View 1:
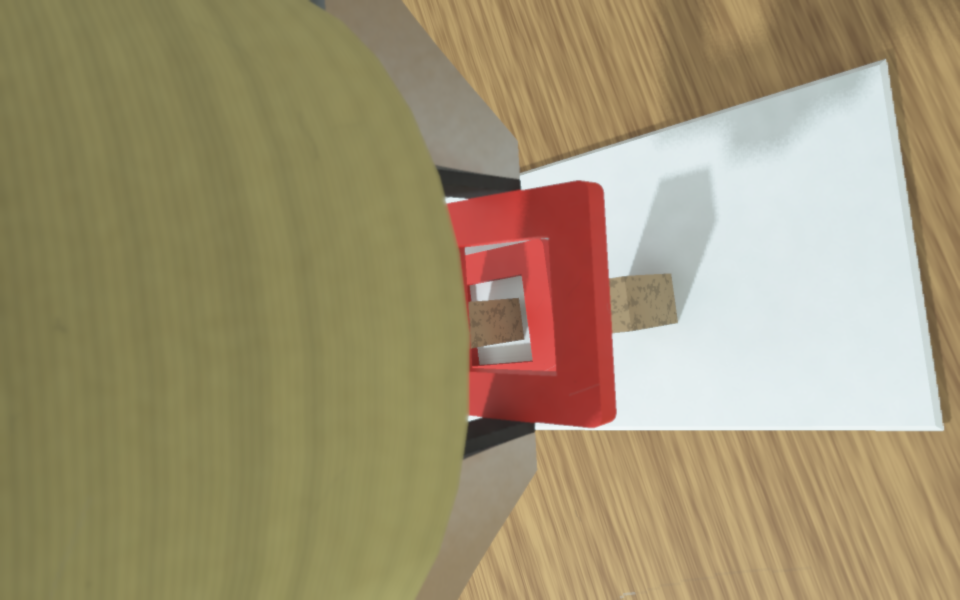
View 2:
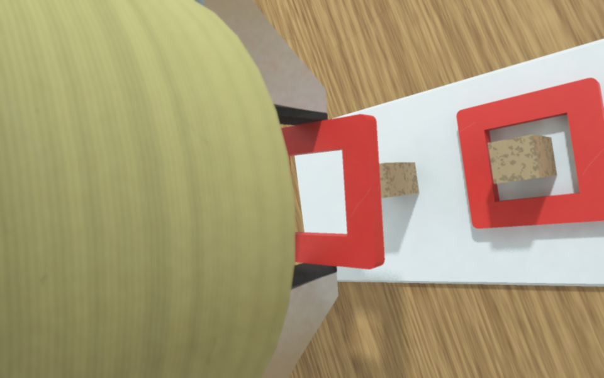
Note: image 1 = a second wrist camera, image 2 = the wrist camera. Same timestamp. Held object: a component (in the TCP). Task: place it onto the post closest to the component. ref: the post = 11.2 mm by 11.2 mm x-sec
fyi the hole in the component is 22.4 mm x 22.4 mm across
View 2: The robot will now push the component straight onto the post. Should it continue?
No. Twist the component 5 degrees anticlockwise, as seen from its tail end. Then push it straight on.
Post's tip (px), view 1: [603, 306]
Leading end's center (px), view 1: [515, 305]
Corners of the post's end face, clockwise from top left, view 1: [577, 283], [624, 275], [631, 331], [584, 336]
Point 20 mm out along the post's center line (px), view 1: [546, 313]
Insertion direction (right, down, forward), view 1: [0.66, -0.05, 0.75]
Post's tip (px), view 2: [372, 182]
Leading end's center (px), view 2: [322, 192]
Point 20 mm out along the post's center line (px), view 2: [336, 184]
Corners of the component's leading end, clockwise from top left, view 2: [269, 132], [377, 114], [386, 266], [277, 256]
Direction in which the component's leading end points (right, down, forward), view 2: [0.66, -0.05, 0.75]
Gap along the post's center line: 28 mm
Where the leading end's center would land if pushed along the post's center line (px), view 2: [374, 187]
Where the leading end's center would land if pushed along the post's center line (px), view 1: [599, 297]
